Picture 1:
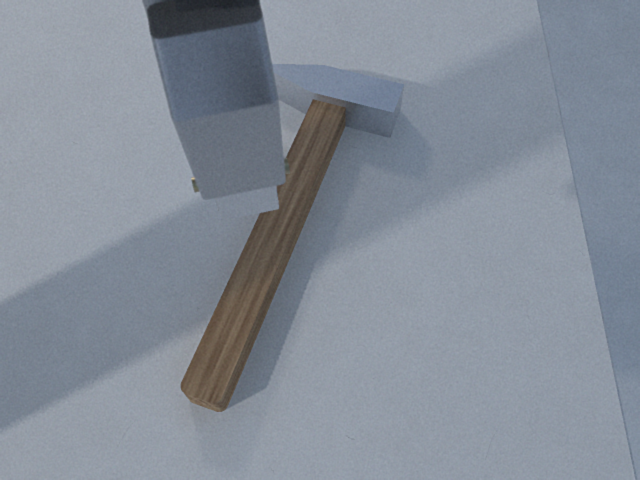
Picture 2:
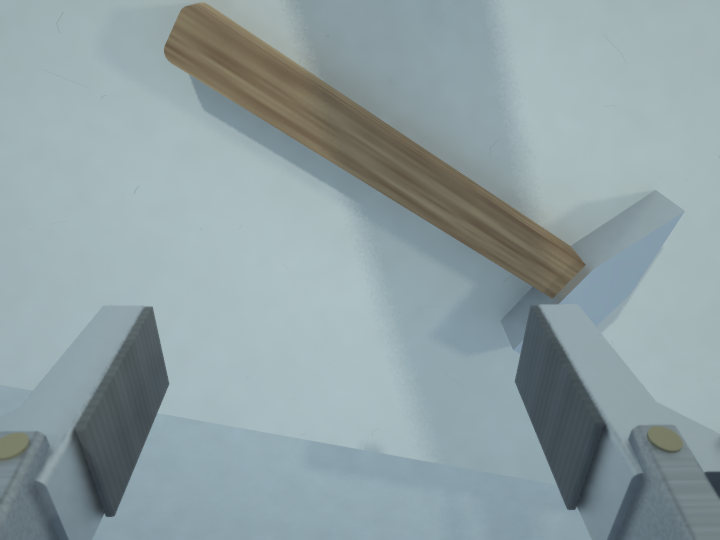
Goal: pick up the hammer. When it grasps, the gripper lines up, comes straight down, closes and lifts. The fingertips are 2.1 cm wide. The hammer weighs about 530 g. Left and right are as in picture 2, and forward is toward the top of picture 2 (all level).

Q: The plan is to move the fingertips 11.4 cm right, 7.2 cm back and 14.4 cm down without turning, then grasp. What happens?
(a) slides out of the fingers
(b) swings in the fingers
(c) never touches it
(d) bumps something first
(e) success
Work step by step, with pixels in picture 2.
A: Open fingertips: (488, 281) and (635, 280)
Their height above the table: 1.5 cm
Way in: clear.
The fingers overlap it by 1.2 cm from their tips.
Width at the pads: 6.7 cm
Once gripped, the pads press on it about 35° from head-on.
Weight: about 530 g
Center of mass: (557, 278), 0.8 cm horizontally from the middle of where it's gripped
The pads can hold that.
Answer: e

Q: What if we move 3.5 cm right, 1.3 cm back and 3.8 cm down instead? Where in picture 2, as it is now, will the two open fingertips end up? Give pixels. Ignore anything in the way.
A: (330, 299) and (595, 298)

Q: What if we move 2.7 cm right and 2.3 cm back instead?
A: (293, 421) and (616, 417)

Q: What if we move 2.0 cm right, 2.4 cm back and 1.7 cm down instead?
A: (273, 378) and (563, 376)
